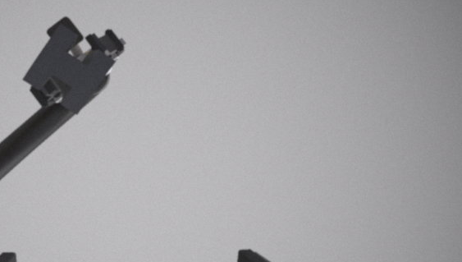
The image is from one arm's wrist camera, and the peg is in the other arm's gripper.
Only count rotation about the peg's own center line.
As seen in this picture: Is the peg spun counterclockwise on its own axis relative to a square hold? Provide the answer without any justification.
yes
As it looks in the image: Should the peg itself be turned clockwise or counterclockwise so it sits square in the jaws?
clockwise
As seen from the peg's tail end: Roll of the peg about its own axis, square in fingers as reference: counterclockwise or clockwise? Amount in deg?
clockwise, 18 degrees
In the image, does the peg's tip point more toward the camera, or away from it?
toward
